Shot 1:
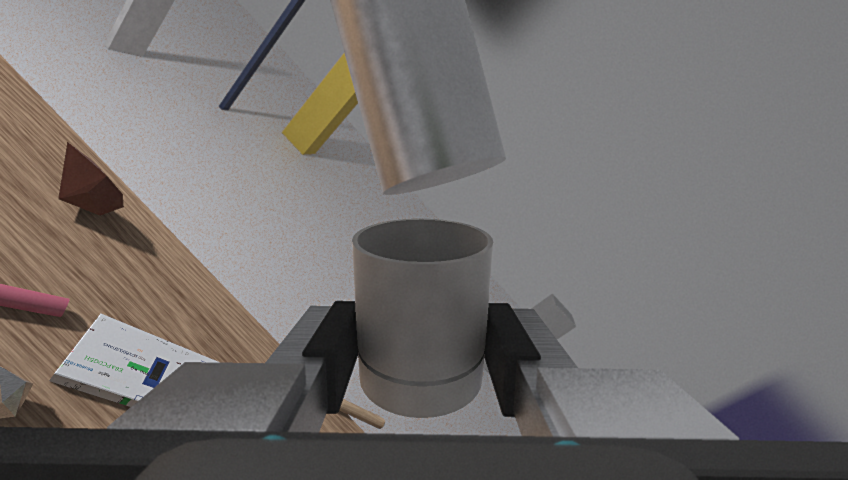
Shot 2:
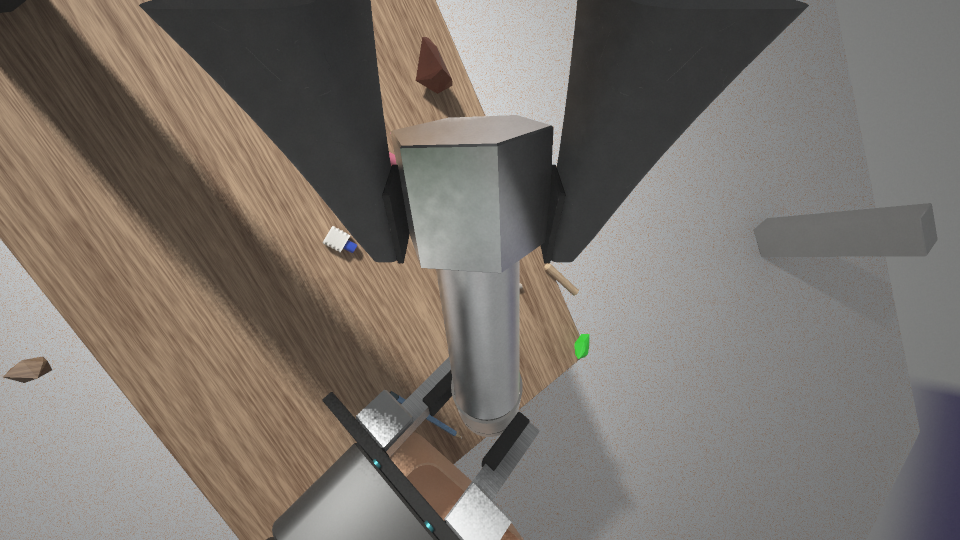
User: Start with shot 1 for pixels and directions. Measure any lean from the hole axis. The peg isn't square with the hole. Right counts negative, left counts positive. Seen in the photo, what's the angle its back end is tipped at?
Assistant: 16°
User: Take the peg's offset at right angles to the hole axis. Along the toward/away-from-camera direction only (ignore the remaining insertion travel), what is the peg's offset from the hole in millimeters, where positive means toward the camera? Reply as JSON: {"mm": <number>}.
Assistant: {"mm": 4.5}
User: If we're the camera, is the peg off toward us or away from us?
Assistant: toward us
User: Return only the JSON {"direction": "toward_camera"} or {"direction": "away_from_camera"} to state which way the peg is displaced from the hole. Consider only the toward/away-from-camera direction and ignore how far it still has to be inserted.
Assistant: {"direction": "toward_camera"}
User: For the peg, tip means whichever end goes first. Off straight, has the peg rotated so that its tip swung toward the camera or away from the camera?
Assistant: Toward the camera
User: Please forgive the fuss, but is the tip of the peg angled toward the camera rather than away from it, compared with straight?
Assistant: Yes
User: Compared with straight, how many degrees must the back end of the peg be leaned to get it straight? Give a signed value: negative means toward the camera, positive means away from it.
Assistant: -17°
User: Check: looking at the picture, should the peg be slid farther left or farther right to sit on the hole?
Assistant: Farther left
